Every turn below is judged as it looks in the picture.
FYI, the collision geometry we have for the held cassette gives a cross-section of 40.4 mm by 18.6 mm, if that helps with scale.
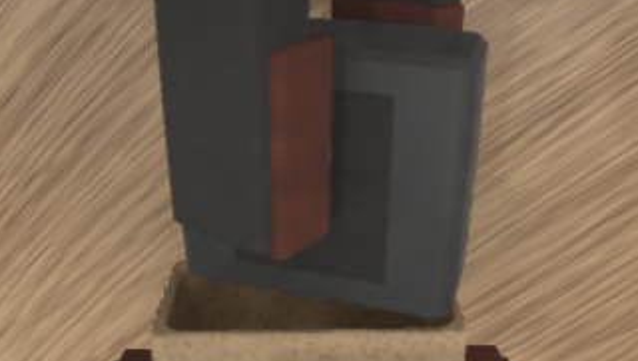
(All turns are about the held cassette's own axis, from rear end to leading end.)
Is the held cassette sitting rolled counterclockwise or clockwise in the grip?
Counterclockwise
